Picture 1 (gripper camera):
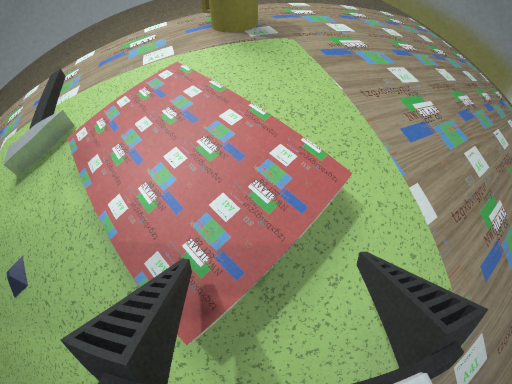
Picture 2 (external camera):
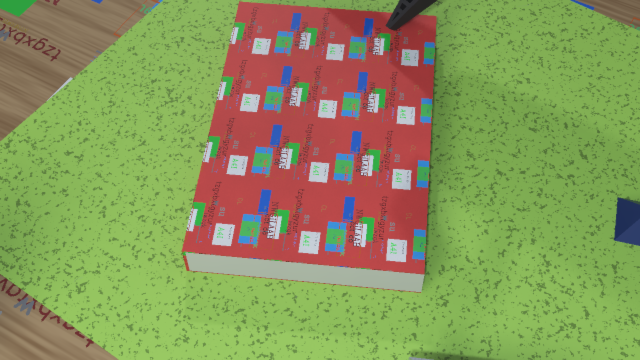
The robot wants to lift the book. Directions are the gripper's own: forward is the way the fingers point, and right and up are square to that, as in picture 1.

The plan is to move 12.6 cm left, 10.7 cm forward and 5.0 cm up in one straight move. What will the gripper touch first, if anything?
The book

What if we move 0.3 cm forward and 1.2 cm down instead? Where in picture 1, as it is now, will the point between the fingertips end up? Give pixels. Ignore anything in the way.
(275, 280)

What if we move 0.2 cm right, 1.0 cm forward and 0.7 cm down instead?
(279, 265)
